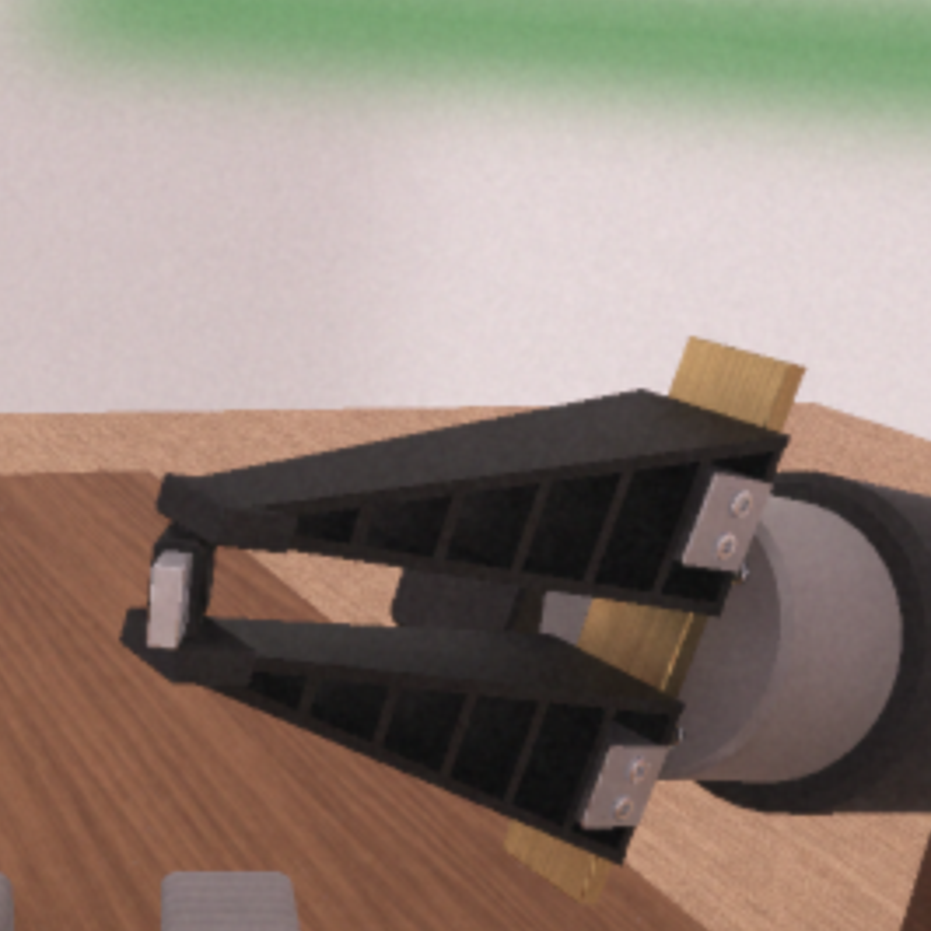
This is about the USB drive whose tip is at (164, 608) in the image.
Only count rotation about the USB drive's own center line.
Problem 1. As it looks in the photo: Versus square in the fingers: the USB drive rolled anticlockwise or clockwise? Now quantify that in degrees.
Anticlockwise, 10°
